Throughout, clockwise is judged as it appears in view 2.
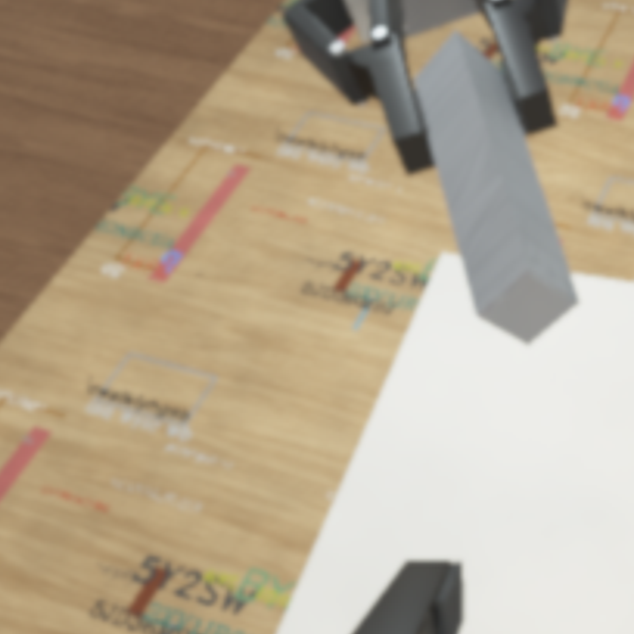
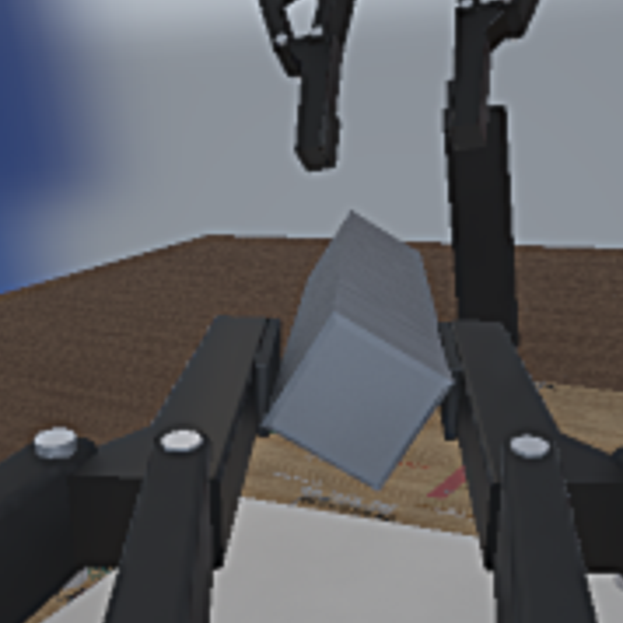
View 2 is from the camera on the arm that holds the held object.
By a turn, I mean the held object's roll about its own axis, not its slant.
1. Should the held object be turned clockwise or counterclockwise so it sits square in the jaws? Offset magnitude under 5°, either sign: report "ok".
counterclockwise
